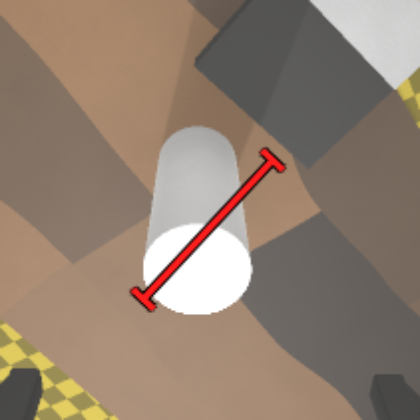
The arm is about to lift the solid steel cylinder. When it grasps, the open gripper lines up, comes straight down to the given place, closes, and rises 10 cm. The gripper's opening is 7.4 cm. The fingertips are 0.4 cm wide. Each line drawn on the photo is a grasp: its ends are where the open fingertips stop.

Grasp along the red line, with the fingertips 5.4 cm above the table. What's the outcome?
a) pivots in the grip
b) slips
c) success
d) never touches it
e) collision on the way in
c
